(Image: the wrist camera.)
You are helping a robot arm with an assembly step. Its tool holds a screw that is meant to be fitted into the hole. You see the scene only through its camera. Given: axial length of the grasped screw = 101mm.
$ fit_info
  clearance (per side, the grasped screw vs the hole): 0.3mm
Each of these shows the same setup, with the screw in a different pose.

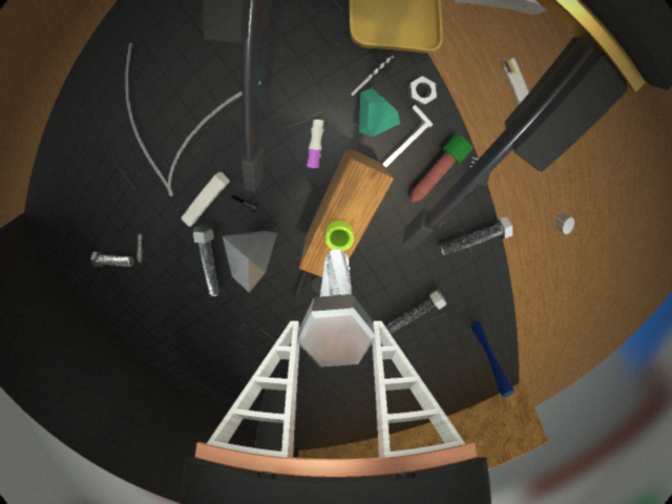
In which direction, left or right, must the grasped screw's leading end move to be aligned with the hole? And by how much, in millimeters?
2.4 mm right

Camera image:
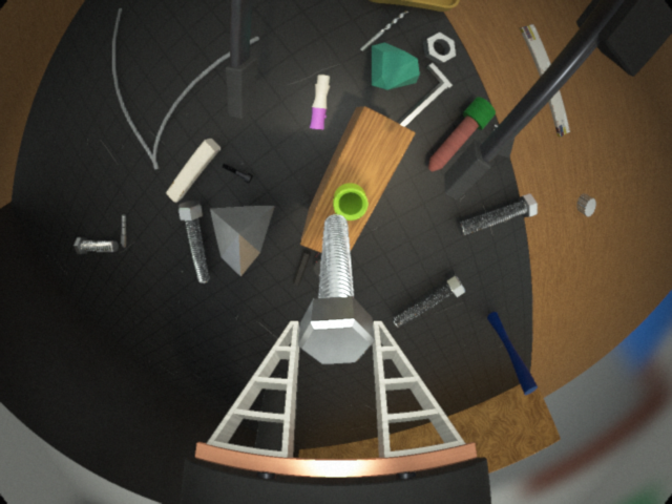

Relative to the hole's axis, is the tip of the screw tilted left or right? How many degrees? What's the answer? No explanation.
0°

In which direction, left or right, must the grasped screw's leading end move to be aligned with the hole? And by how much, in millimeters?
10.8 mm right

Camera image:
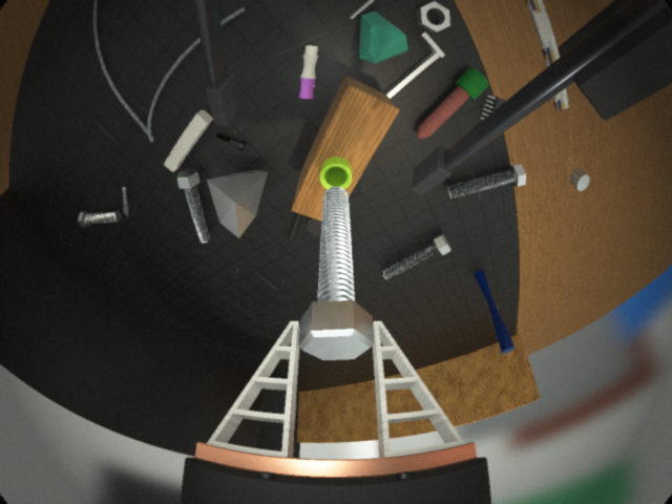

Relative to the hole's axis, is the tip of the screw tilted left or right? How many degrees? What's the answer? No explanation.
0°

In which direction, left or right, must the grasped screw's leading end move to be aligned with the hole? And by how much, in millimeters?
0.0 mm

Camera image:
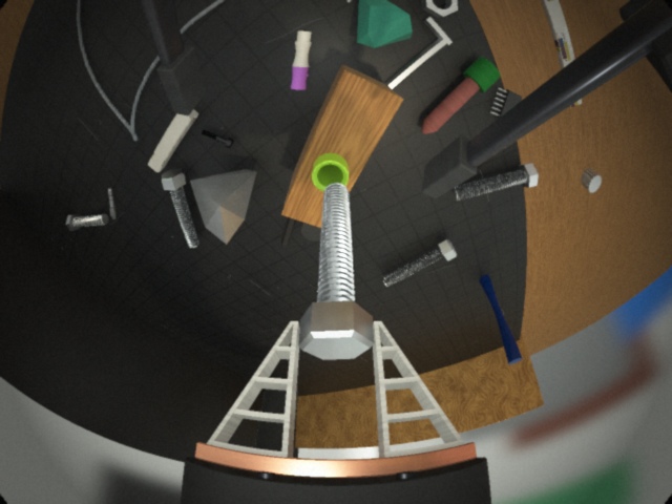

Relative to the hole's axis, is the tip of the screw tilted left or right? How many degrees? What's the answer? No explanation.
0°

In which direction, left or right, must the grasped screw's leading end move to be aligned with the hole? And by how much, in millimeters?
4.0 mm left

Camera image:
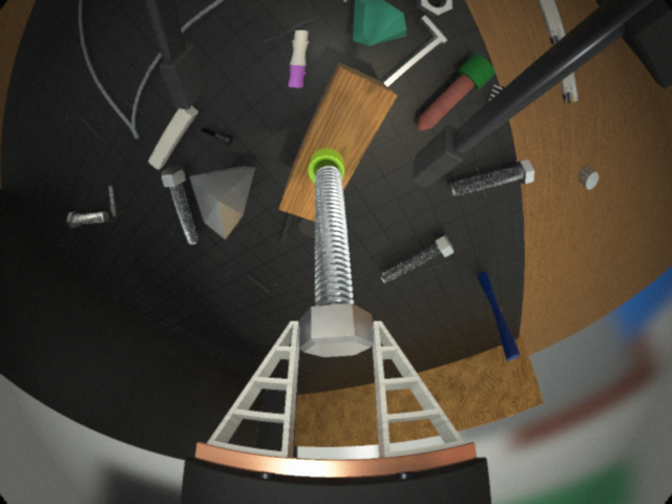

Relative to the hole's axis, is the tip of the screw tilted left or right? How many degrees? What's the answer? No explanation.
3° left

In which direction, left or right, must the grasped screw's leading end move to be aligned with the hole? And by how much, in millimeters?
1.5 mm left

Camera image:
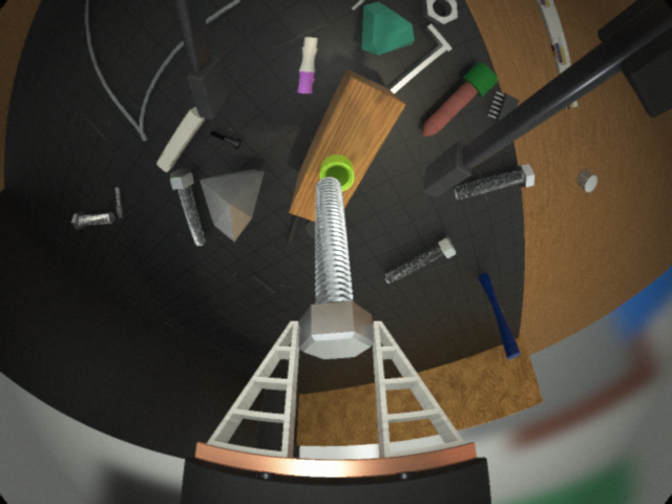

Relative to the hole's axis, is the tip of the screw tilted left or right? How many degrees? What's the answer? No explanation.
3° left

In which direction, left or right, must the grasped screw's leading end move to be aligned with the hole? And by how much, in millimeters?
5.2 mm right

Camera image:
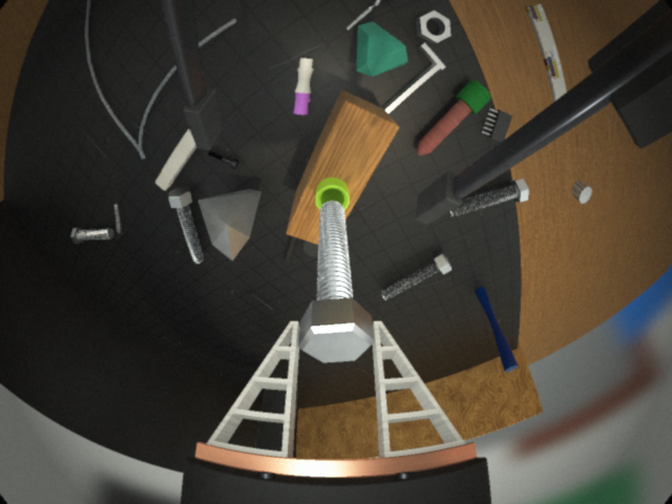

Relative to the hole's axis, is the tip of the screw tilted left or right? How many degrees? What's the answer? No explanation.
1° left

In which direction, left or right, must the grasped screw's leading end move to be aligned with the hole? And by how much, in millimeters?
0.1 mm right
